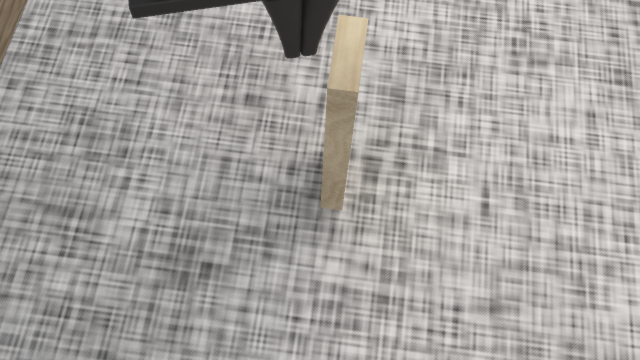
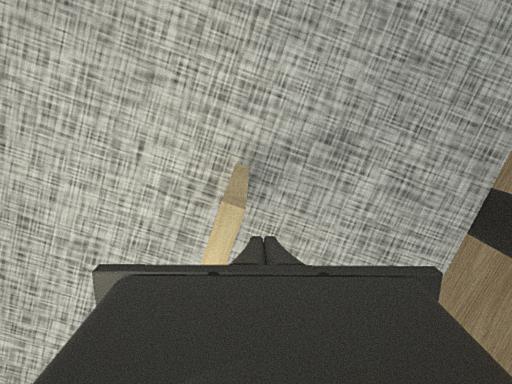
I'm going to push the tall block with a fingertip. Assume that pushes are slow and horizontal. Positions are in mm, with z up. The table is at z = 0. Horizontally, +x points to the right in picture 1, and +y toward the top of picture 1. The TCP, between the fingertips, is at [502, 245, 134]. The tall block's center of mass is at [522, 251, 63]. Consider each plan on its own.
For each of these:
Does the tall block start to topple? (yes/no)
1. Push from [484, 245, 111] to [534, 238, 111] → yes
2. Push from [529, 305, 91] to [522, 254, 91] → yes
